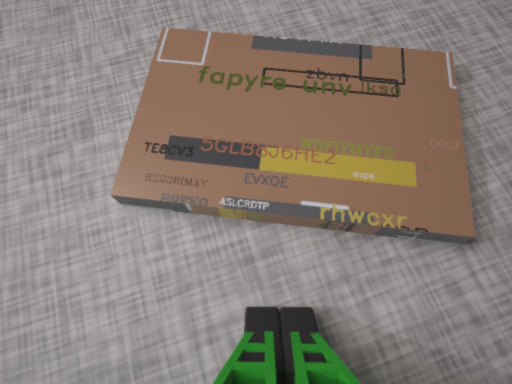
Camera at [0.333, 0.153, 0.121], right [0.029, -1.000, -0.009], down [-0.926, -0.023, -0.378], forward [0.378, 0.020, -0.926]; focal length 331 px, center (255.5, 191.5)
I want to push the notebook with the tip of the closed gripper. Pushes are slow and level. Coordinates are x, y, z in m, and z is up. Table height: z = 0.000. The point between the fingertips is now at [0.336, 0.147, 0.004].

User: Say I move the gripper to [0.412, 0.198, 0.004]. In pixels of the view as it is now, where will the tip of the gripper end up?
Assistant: [157, 118]

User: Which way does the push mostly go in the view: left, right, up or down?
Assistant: up

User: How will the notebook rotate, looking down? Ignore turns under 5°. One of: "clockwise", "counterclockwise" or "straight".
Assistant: clockwise
